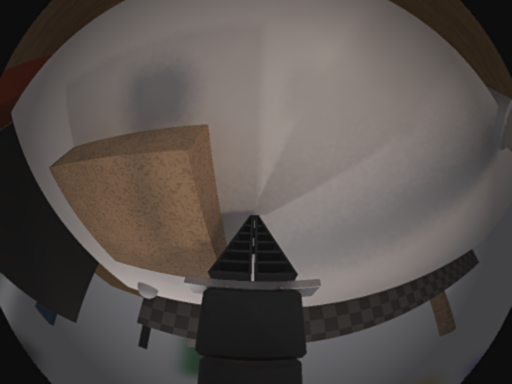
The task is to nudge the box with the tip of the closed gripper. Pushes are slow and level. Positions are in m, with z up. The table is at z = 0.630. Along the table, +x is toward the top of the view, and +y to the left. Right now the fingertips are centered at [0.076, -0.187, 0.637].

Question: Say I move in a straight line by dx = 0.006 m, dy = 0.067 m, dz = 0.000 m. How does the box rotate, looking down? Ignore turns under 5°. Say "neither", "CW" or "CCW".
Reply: neither
